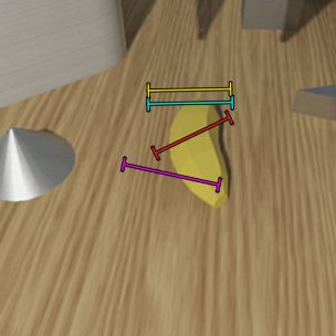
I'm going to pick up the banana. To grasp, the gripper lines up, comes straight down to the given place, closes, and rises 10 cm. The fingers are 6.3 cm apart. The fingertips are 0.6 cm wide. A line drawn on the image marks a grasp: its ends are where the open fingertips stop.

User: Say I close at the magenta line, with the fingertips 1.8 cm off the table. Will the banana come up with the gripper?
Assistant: No
